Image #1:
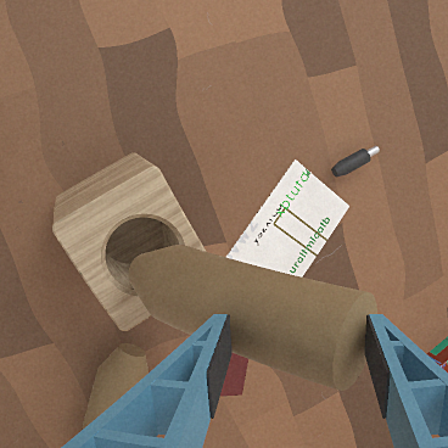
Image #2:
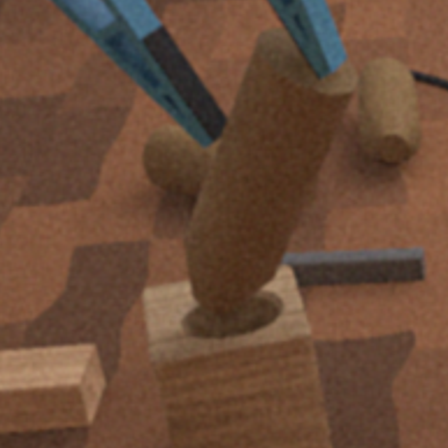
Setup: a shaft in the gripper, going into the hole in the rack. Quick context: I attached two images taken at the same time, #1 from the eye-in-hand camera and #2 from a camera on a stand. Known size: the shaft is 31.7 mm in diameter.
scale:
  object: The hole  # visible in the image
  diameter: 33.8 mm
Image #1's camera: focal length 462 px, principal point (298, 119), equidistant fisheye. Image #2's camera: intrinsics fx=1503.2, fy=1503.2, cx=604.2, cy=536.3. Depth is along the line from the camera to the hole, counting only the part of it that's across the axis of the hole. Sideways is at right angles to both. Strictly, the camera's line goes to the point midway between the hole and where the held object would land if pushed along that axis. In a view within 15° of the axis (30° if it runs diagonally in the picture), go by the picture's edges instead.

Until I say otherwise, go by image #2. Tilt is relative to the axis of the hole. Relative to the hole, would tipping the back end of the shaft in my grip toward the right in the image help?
No
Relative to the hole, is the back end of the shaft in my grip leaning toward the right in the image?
Yes
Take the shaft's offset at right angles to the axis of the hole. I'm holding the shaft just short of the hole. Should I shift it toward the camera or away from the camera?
I should shift it away from the camera.
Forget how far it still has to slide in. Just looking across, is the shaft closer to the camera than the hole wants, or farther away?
closer
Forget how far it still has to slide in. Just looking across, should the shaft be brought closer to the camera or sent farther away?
farther away
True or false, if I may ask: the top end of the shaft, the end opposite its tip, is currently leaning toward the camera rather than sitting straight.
True
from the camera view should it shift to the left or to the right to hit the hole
to the right
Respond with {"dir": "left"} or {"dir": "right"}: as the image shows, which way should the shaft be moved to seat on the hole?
{"dir": "right"}
